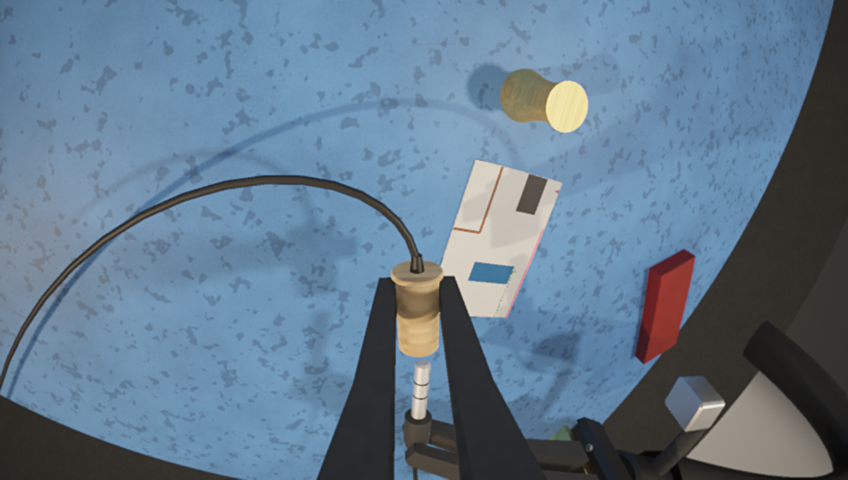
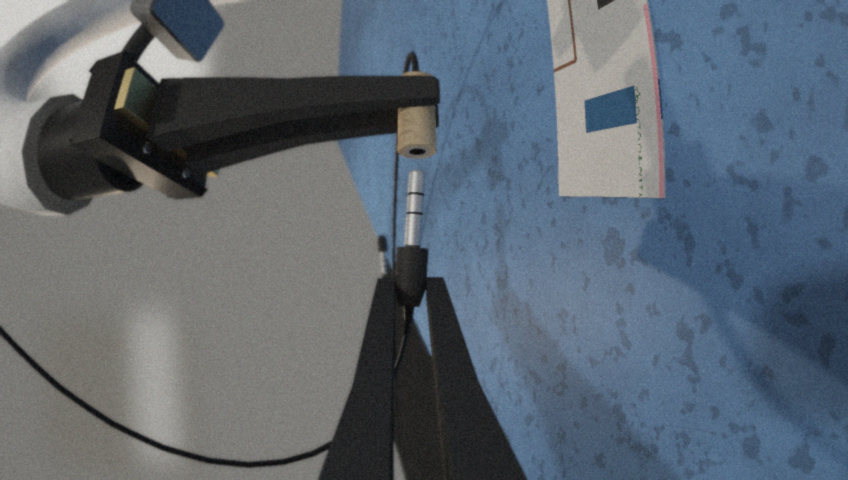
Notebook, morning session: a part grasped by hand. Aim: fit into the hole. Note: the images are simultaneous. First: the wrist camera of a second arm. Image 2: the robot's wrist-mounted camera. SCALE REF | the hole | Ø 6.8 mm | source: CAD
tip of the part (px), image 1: [423, 362]
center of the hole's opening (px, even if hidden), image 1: [418, 345]
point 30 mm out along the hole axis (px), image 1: [419, 398]
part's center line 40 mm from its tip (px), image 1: [416, 431]
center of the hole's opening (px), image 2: [417, 151]
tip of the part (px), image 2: [417, 171]
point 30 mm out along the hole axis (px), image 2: [418, 224]
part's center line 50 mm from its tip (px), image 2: [409, 300]
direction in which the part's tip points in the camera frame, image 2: [0.06, -0.99, 0.10]
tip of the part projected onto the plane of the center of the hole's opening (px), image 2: [417, 150]
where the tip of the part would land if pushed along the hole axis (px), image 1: [422, 345]
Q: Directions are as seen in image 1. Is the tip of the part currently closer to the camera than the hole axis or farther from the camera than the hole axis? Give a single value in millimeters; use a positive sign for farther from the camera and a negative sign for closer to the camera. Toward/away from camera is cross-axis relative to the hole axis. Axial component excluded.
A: 0.0
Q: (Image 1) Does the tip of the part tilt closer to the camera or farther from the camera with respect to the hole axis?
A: farther
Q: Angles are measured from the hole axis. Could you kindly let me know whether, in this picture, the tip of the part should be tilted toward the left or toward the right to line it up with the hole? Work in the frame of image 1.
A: The tip should be tilted toward the left.
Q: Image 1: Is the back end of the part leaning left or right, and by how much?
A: Left, 4.9°
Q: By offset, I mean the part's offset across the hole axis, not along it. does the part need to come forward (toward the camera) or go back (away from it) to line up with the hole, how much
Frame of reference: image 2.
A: back, 1.7 mm
